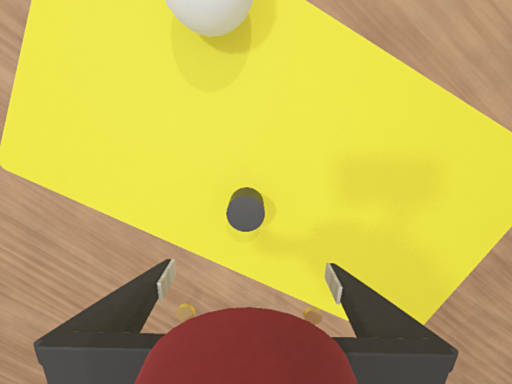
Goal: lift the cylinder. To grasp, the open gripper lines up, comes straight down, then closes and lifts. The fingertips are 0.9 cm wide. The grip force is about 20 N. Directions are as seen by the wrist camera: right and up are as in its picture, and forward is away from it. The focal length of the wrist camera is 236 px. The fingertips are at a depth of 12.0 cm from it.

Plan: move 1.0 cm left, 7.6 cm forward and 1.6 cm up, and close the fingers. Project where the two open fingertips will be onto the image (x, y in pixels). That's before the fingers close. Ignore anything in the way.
(194, 217) and (286, 220)

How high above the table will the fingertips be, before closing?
3.7 cm

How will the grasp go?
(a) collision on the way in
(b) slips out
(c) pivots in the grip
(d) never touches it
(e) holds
d

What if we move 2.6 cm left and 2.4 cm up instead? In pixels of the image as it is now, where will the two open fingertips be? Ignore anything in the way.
(123, 218) and (273, 222)

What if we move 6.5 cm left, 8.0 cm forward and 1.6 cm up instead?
(131, 217) and (221, 220)

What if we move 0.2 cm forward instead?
(177, 264) and (323, 268)

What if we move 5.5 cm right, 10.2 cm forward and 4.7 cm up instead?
(271, 182) and (351, 184)

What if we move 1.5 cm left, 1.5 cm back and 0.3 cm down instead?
(129, 284) and (300, 287)

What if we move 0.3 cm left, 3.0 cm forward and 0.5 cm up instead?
(186, 243) and (306, 246)

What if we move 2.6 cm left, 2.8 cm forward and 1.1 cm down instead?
(150, 269) and (271, 272)

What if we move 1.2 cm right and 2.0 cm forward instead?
(208, 255) and (335, 258)
